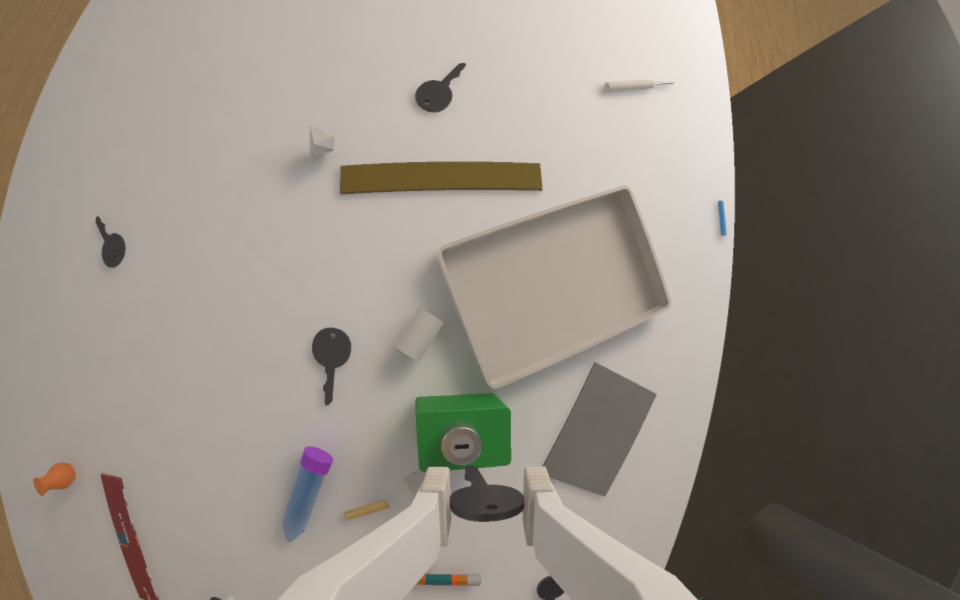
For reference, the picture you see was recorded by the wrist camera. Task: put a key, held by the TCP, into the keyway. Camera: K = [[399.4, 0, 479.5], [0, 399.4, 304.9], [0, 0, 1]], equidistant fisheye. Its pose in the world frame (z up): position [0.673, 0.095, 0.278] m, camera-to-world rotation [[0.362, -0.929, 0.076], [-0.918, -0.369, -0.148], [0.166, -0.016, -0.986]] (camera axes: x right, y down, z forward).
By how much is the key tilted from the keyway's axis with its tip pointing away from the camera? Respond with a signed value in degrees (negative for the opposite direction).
+2

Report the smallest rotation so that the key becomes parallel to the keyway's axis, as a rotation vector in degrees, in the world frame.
[-1, -3, 0]

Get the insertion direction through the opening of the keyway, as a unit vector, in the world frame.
[0.00, 0.00, -1.00]
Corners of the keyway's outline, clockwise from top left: [454, 444], [468, 443], [469, 448], [454, 449]
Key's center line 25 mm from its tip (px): [478, 487]

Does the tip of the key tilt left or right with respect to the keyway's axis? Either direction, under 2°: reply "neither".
Left

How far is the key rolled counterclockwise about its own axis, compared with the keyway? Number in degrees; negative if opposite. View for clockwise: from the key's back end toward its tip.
-1
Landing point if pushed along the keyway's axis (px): [457, 440]
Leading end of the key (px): [467, 467]
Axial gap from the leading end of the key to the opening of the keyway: 40.2 mm
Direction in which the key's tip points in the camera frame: [-0.20, 0.06, 0.98]

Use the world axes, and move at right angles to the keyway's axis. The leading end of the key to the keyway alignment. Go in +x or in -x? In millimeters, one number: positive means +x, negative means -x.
-2.9

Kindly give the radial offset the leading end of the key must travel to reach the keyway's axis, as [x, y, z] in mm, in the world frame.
[-2.9, -3.6, 0.0]

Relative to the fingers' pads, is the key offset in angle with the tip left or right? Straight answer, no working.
Left

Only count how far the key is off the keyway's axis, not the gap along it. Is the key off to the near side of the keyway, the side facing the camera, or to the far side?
near
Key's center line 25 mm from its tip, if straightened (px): [476, 490]
